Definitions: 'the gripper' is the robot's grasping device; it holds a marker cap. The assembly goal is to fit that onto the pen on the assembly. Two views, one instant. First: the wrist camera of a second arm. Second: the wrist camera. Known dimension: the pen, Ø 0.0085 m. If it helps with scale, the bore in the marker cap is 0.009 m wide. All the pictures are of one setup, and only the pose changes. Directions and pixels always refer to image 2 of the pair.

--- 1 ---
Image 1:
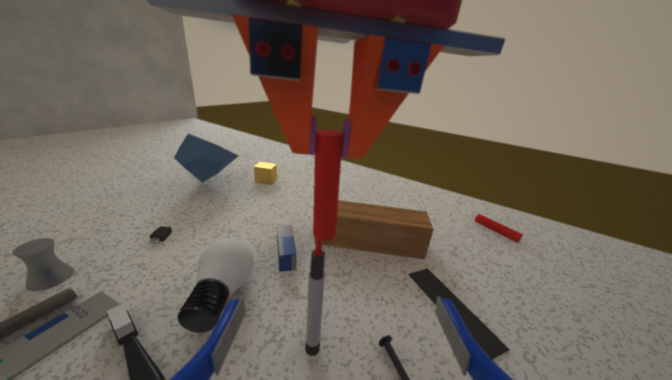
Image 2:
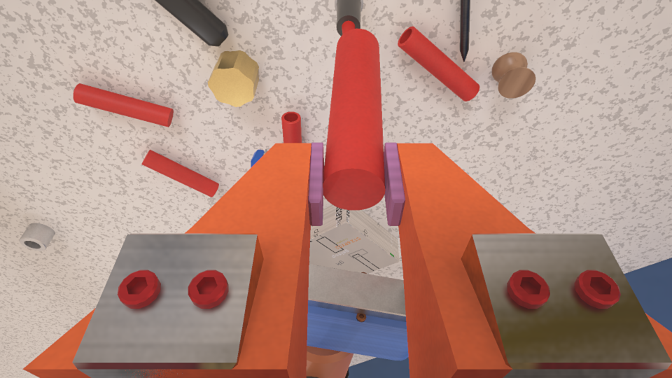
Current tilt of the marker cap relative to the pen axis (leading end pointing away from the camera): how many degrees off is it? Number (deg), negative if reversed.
1

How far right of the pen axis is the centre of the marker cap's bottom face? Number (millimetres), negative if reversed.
3
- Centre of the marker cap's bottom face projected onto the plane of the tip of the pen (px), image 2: (357,44)

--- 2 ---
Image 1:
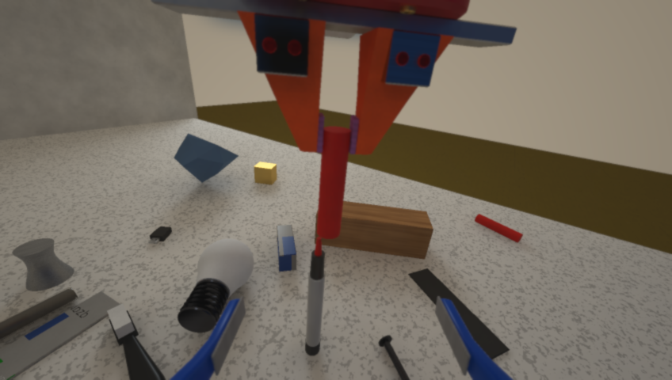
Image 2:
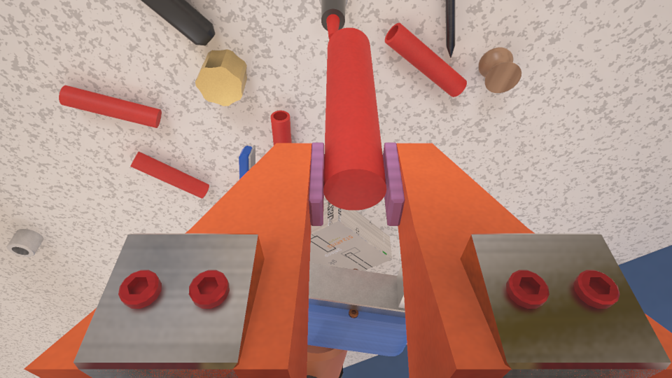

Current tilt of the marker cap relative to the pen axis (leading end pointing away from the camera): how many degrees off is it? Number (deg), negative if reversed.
0

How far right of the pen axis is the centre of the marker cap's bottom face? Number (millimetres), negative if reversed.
5
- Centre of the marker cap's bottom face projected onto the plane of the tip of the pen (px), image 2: (348,40)
